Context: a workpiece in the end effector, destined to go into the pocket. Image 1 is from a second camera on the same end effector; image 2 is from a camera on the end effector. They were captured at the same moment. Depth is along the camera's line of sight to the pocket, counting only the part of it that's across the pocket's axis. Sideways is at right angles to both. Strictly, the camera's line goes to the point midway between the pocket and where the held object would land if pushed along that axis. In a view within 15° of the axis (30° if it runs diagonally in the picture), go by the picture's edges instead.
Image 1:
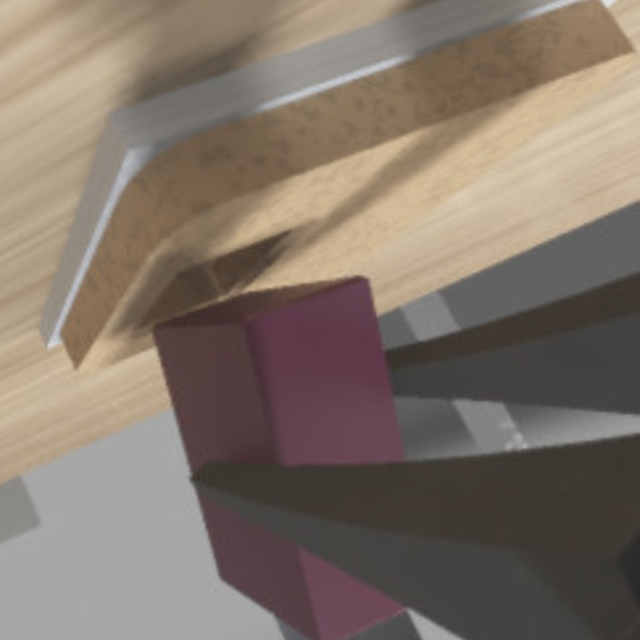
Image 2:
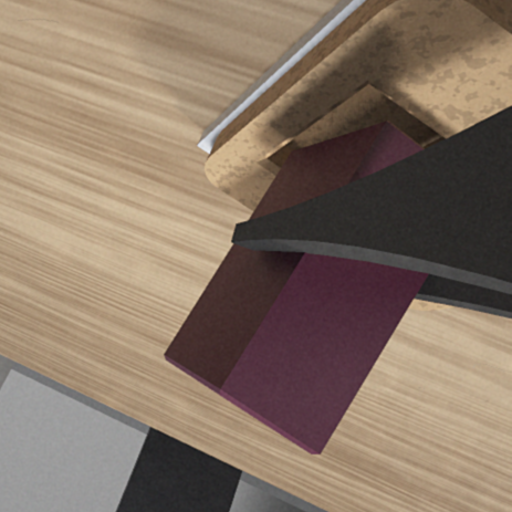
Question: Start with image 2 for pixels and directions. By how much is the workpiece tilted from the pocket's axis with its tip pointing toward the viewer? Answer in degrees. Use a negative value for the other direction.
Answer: 16
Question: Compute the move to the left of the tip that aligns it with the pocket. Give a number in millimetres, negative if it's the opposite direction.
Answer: 5.6
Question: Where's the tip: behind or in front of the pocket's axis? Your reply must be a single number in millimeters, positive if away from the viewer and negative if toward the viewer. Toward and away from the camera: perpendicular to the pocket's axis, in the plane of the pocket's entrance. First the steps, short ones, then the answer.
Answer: Image 2: tip at [375, 165], pocket at [351, 159]
Image 1: tip at [245, 302], pocket at [209, 289]
Let g be the gap along the axis, d the offset away from image 2's camera, and s the offset to the right in image 2
s ≈ 5.6 mm
In image 2 it looks 0.5 mm out along the axis: 0.74 g + 0.68 d - 0.02 s = 0.5
In image 1 it looks 5.8 mm out along the axis: 0.98 g + 0.21 d - 0.02 s = 5.8
Solving: g = 7.6 mm, d = -7.4 mm
Answer: -7.4
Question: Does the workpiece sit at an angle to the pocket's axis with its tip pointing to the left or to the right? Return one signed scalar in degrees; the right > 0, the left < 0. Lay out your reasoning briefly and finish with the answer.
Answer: Tip at [375, 165]
50 mm back along its center line: [267, 341]
If it were straight, that would be at [323, 347]
The difference has a component of 56.8 px to the left
At about 4.98 px/mm, that's 56.8 / 4.98 = 11.4 mm
Its rear end leans asin(11.4 / 50) = 13° that way, so its tip points to the right
Answer: 13
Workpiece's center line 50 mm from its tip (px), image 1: [299, 524]
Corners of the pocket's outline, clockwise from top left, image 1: [183, 272], [310, 224], [228, 301], [130, 339]
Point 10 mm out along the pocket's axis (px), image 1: [229, 329]
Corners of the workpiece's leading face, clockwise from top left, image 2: [298, 149], [389, 120], [472, 186], [365, 199]
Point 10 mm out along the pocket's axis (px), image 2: [342, 188]
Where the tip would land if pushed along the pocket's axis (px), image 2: [382, 142]
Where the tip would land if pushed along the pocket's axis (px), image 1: [228, 269]
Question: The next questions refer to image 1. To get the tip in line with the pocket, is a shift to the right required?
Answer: No
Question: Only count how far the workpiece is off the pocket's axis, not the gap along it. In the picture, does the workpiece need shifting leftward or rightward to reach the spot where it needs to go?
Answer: It needs shifting leftward.
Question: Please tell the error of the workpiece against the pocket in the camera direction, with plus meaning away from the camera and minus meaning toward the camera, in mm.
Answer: -7.9 mm
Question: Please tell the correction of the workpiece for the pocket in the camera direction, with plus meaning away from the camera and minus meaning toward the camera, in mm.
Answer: +7.9 mm
